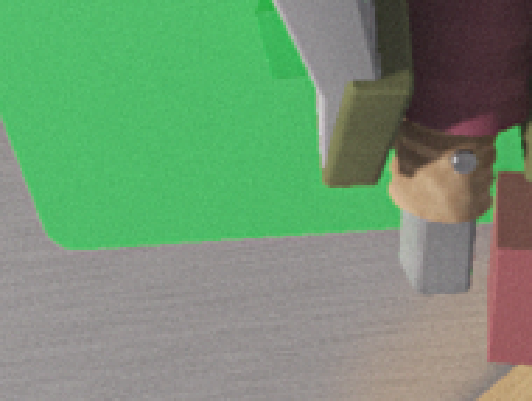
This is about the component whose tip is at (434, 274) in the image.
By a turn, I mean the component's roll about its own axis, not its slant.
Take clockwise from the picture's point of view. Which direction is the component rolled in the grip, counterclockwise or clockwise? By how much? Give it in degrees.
counterclockwise, 4°
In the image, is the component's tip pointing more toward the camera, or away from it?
away
